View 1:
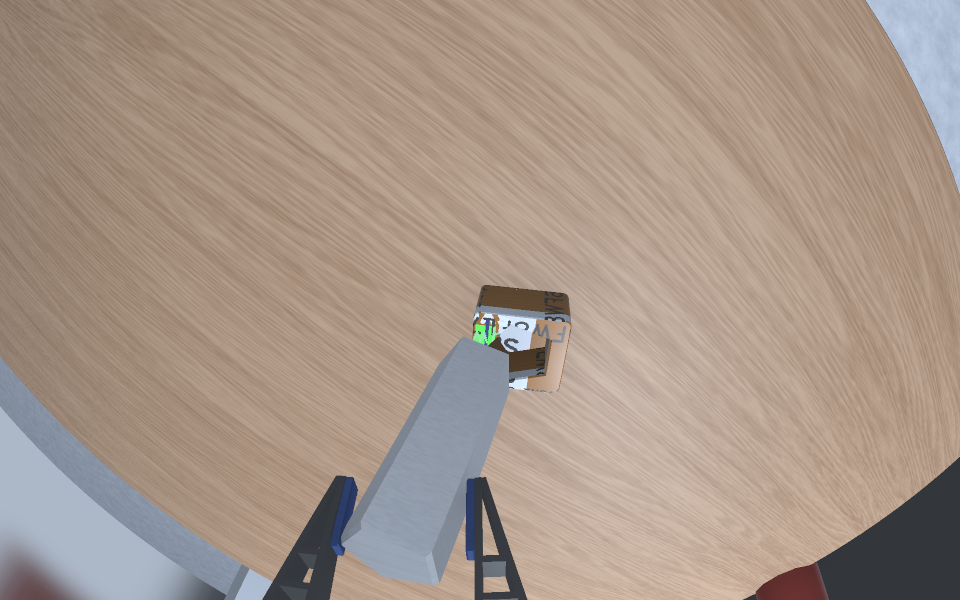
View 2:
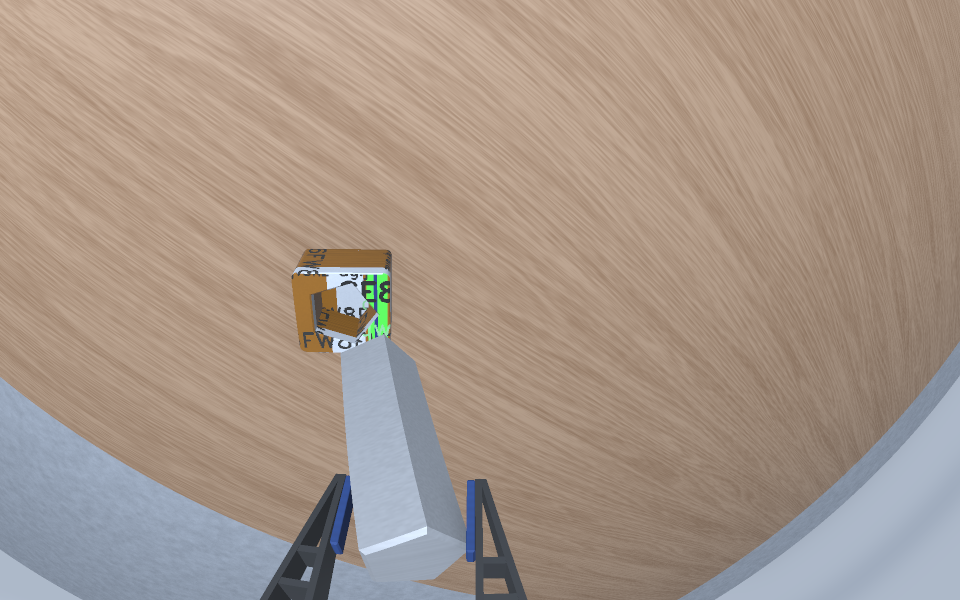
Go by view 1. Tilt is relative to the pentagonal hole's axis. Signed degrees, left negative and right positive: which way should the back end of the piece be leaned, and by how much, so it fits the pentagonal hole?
+8°

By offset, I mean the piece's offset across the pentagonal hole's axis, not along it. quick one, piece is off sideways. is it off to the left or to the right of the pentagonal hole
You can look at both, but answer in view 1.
to the left

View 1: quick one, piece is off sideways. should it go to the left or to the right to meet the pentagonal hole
to the right

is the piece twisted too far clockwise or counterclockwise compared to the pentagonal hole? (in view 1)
counterclockwise

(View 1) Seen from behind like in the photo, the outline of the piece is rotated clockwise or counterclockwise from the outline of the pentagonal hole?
counterclockwise

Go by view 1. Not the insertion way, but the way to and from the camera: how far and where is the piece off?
7.6 mm too close to the camera
